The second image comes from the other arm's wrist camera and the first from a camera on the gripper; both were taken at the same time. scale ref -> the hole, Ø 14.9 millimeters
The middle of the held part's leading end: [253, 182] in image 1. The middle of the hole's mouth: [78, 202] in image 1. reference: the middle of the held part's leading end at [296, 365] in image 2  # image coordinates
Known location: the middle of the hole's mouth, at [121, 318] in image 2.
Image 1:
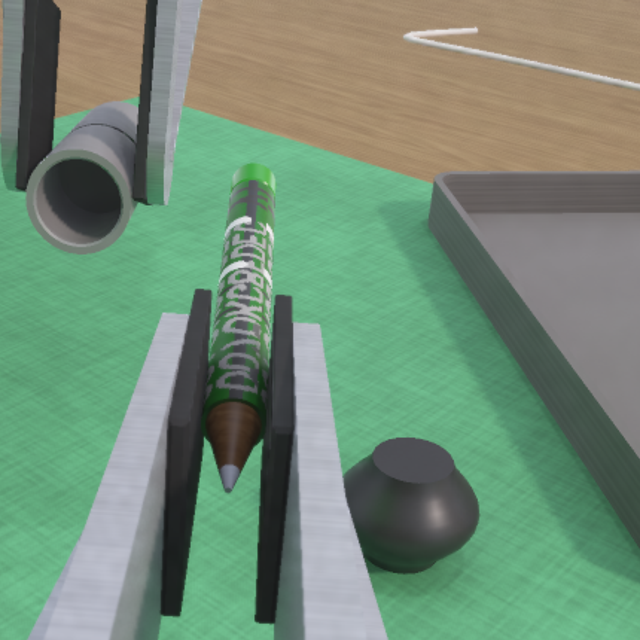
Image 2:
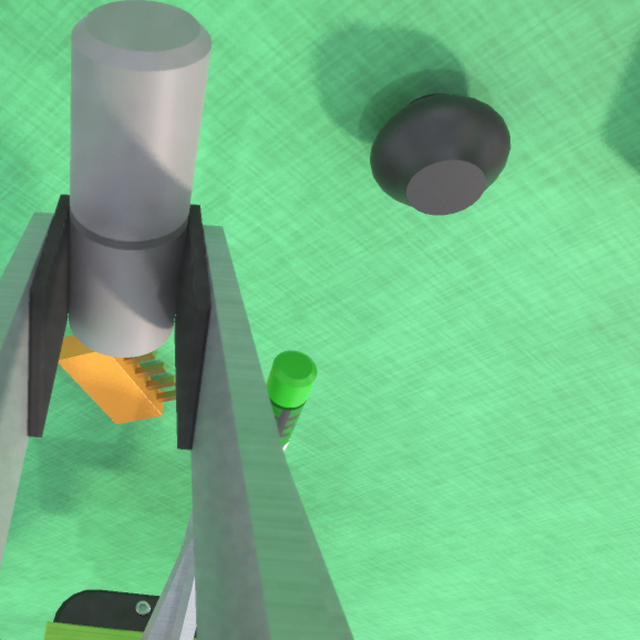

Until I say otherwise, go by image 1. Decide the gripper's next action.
Swing the held part's rear end 9° toward the top of the picture, pivoting on its leading end. Move the held part 30.4 mm to the left and 4.1 mm toward the bottom of the picture. Then push it straight in.
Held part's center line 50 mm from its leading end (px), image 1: [241, 325]
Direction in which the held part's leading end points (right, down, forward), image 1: [0.05, -0.57, 0.82]
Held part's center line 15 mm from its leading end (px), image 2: [279, 410]
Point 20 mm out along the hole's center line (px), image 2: [116, 392]
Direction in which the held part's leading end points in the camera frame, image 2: [0.03, -0.60, -0.80]
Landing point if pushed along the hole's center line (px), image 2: [297, 360]
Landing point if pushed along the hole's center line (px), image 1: [254, 180]
